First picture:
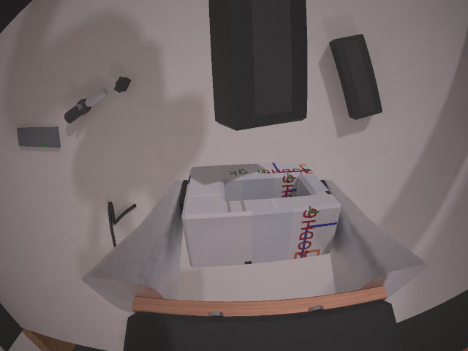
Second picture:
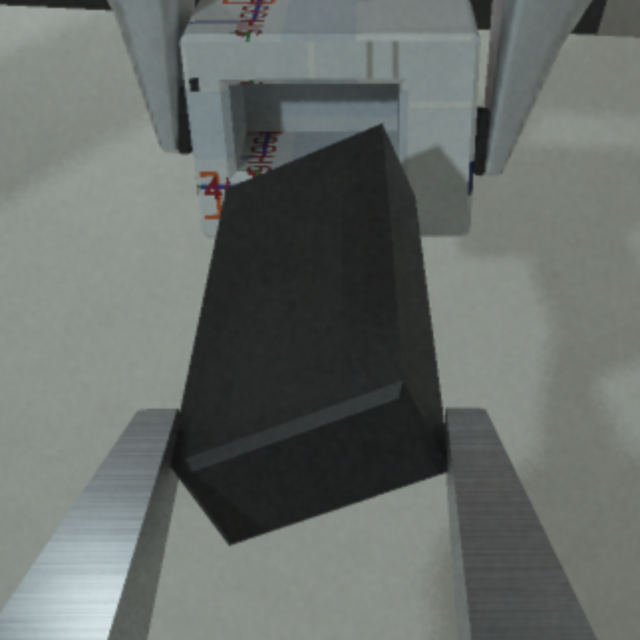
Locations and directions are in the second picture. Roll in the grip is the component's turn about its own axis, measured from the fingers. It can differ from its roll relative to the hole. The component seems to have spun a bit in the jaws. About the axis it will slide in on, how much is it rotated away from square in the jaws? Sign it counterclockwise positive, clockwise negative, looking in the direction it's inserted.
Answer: 23.1°

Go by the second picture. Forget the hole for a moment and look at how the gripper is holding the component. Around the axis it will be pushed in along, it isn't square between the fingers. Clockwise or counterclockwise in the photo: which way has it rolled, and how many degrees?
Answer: counterclockwise, 23.1 degrees

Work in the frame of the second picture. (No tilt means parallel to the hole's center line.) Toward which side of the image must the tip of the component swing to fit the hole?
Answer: Right

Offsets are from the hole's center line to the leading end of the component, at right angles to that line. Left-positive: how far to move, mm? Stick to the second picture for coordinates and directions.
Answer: 2.5 mm

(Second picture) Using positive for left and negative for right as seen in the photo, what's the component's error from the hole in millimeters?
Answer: -2.5 mm

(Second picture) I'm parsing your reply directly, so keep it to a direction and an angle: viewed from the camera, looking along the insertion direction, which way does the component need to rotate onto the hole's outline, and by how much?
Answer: clockwise 23.1°

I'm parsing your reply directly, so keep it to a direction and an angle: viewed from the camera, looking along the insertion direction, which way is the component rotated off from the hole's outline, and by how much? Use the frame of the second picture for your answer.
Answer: counterclockwise 23.1°

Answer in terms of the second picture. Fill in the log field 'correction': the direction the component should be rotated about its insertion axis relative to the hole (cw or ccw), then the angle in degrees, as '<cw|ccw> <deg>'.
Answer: cw 23.1
